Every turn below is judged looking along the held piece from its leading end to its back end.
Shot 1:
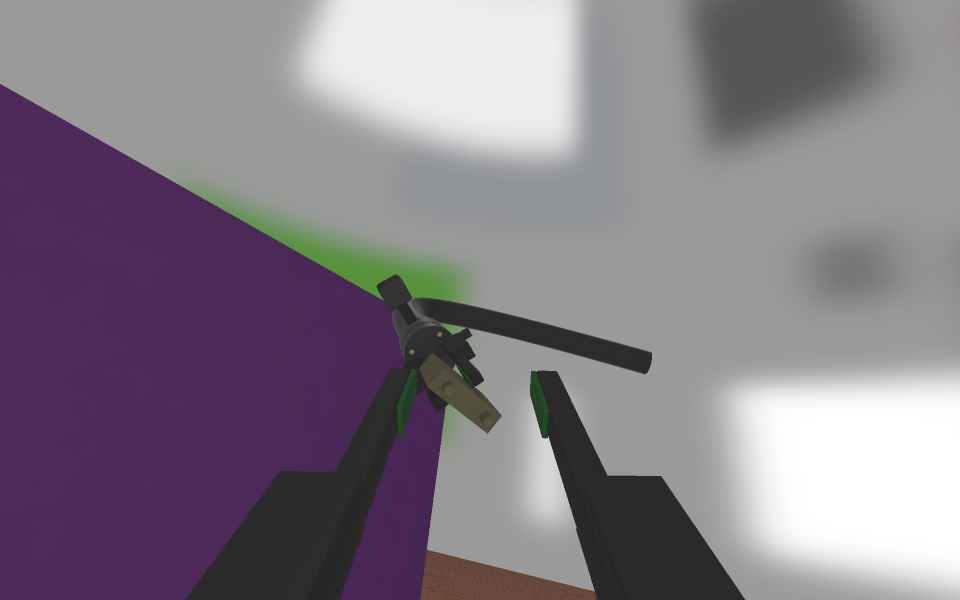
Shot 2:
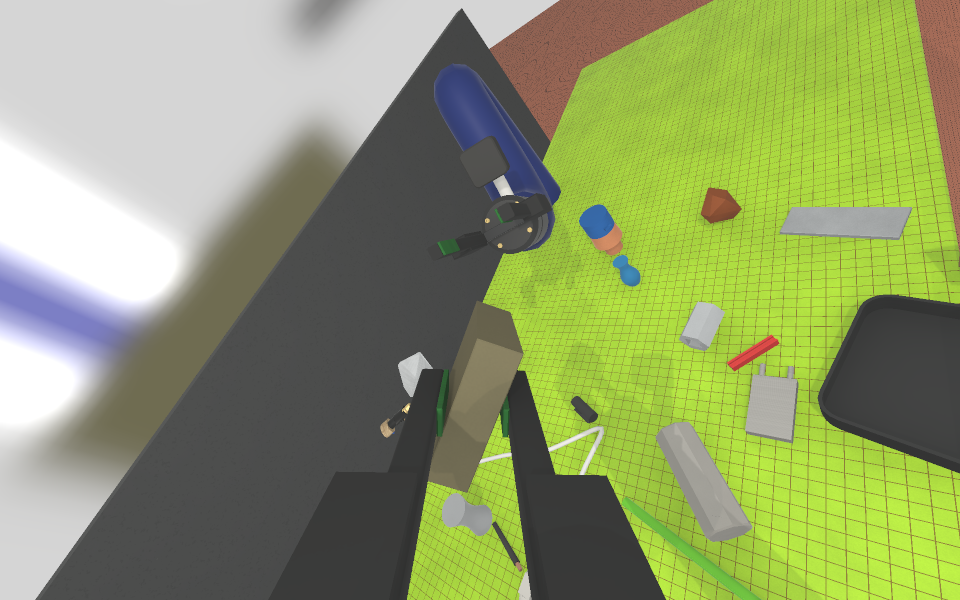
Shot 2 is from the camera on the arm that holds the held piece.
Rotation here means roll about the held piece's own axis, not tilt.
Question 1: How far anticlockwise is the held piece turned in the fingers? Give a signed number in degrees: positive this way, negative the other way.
18

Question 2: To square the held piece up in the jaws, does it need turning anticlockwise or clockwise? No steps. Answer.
clockwise

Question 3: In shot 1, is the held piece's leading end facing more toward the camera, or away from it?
toward
